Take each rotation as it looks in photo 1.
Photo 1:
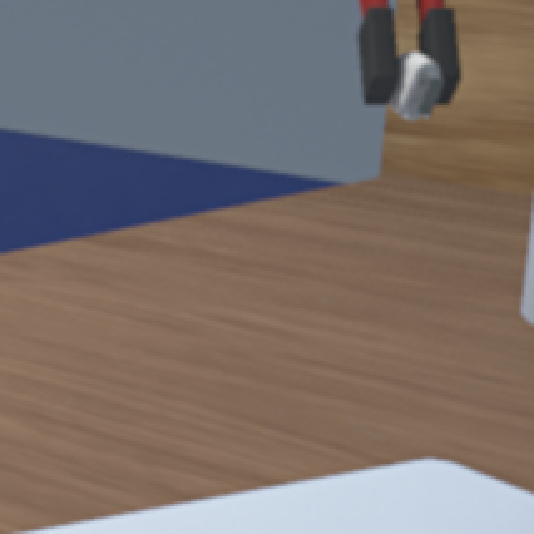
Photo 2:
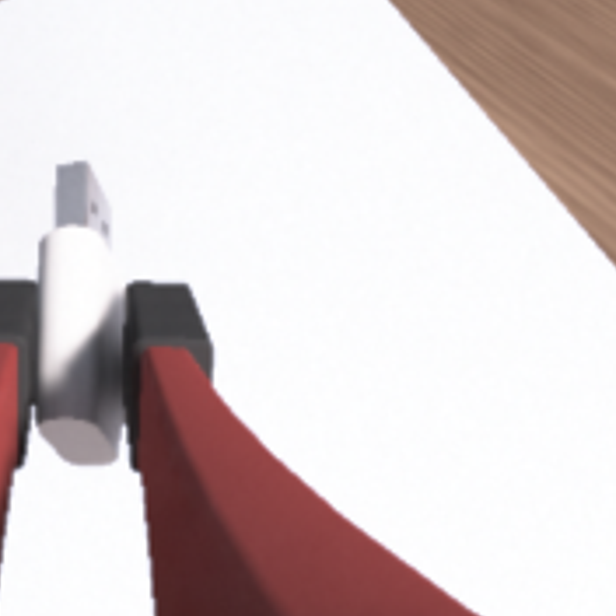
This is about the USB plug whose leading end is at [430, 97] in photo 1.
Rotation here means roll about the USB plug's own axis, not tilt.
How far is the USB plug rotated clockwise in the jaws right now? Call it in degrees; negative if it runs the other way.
18
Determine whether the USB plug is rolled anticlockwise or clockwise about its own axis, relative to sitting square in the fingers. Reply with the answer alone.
Clockwise
